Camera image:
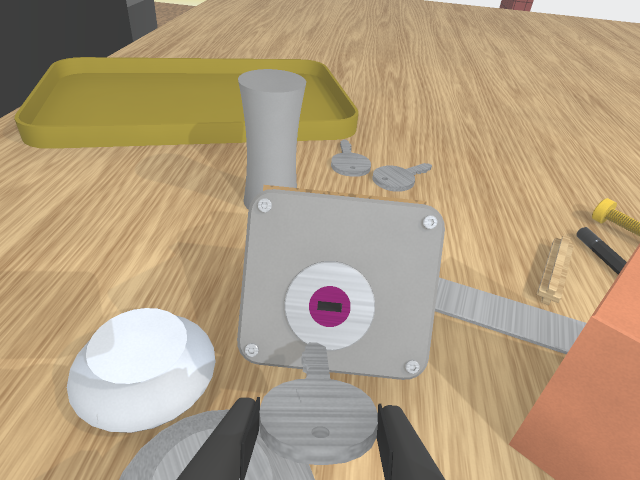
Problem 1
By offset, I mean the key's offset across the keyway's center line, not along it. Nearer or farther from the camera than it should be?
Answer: farther
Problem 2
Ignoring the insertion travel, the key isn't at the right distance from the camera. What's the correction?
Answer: Bring it closer to the camera.
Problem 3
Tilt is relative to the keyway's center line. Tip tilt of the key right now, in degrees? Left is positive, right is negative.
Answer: +4°
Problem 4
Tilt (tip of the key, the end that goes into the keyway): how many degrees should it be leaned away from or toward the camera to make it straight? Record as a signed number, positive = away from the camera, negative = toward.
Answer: 9°
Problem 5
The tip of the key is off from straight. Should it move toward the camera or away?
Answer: away
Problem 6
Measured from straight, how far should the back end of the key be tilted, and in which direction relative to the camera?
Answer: 9°, toward the camera
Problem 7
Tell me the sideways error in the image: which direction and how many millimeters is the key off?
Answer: Left, 5 mm
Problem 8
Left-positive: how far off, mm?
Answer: 5 mm
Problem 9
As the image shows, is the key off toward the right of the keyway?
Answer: No
